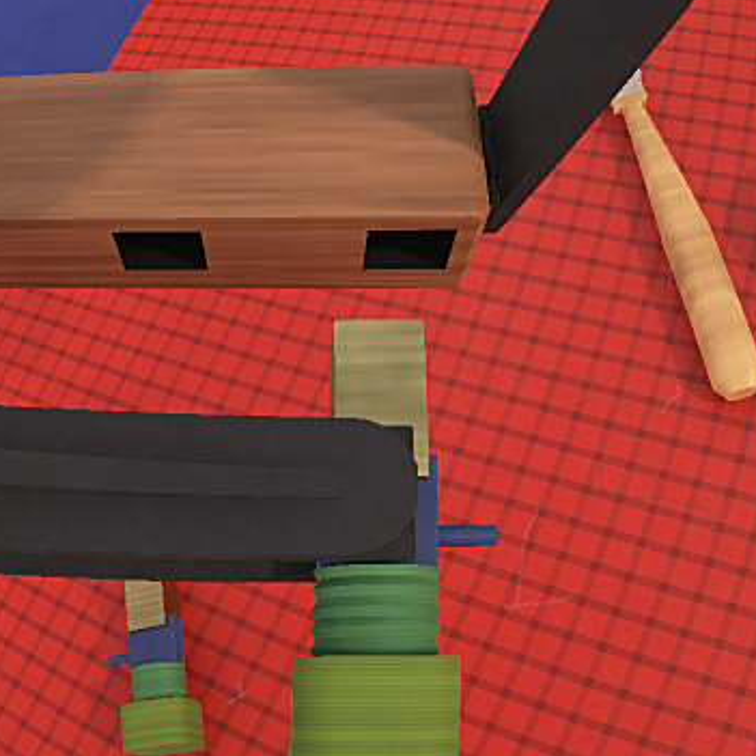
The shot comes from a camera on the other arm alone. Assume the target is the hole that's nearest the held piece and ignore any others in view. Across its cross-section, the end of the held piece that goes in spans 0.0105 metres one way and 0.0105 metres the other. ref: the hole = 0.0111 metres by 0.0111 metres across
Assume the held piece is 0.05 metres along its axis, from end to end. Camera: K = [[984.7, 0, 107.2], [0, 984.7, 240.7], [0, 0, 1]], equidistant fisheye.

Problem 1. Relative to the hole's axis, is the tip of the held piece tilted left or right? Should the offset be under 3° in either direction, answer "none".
none

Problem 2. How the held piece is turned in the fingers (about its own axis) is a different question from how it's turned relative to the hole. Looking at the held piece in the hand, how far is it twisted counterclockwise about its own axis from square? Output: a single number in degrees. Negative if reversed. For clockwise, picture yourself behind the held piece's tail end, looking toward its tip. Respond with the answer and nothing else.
0

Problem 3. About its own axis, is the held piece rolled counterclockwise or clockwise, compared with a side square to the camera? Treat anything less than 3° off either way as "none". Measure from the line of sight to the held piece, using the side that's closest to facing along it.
clockwise
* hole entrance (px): (408, 250)
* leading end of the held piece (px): (375, 335)
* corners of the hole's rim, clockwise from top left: (367, 230), (457, 229), (445, 269), (362, 269)
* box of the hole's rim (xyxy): [362, 229, 457, 269]
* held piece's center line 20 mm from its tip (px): (377, 498)
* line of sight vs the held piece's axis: 69°
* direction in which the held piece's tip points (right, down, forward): [0.08, -0.89, 0.45]
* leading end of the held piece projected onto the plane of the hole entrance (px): (372, 251)
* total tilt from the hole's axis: 0°
